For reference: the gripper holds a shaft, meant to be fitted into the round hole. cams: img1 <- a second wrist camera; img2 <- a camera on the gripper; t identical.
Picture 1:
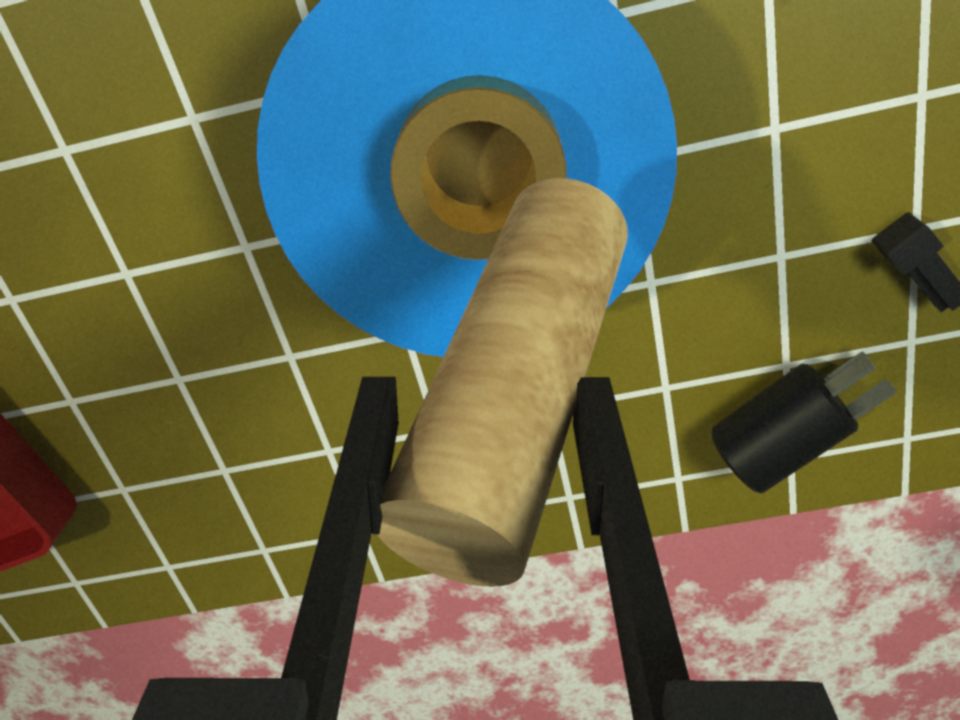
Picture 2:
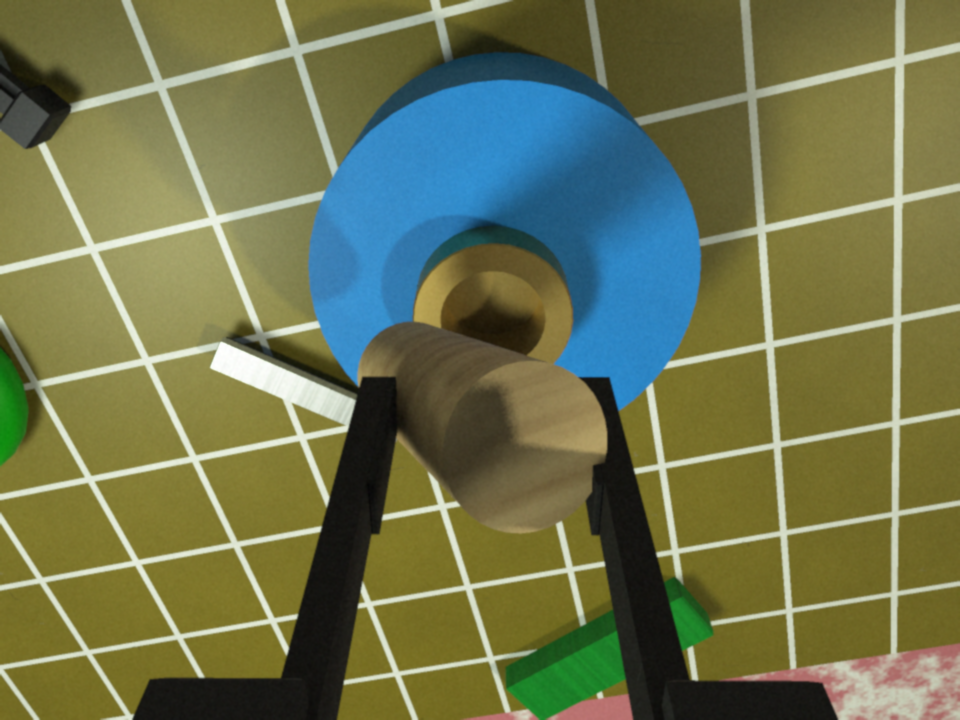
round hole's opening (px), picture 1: (478, 179)
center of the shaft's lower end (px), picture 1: (568, 227)
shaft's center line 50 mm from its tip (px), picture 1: (489, 432)
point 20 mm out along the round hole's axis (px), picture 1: (477, 209)
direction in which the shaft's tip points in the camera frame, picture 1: [0.31, -0.74, 0.60]
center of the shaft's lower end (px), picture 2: (411, 375)
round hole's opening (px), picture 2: (492, 320)
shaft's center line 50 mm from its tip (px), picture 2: (481, 418)
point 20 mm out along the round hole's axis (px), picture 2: (493, 358)
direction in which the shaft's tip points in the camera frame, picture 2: [-0.30, -0.12, 0.95]
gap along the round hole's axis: 28.6 mm
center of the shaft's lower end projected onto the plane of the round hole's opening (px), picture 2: (420, 318)
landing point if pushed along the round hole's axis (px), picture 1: (557, 181)
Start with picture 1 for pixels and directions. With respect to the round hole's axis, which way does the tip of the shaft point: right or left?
right
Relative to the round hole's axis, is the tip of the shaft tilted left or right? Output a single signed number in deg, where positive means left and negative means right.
-20.1
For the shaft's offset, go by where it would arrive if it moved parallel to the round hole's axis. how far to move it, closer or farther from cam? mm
closer, 2.6 mm
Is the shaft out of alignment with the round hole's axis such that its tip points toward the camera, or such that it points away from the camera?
toward
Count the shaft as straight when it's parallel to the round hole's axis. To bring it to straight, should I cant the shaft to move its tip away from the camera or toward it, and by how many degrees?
Tip away from the camera, 18.5°
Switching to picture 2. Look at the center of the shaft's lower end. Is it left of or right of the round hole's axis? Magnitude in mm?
left, 17.7 mm
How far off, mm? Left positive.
17.7 mm
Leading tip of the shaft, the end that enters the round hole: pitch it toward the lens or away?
Toward the lens
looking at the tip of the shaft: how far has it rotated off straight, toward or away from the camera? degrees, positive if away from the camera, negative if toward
+22.1°
